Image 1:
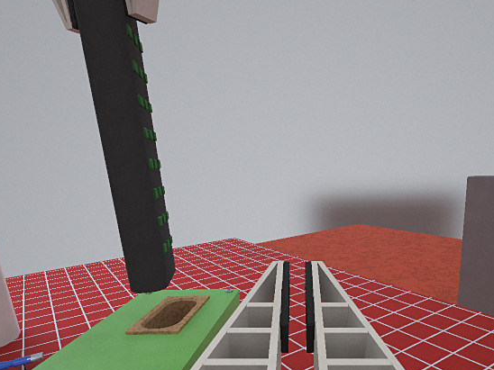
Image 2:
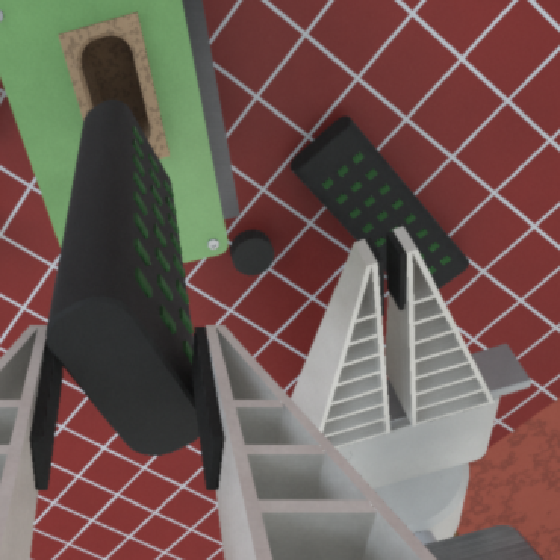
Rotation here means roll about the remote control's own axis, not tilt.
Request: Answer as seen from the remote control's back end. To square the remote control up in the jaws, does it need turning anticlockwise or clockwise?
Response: Clockwise

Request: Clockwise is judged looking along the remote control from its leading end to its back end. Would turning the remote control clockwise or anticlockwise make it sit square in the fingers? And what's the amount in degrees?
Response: Anticlockwise, 30°

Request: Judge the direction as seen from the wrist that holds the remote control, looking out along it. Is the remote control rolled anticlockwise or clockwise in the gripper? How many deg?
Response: Anticlockwise, 30°
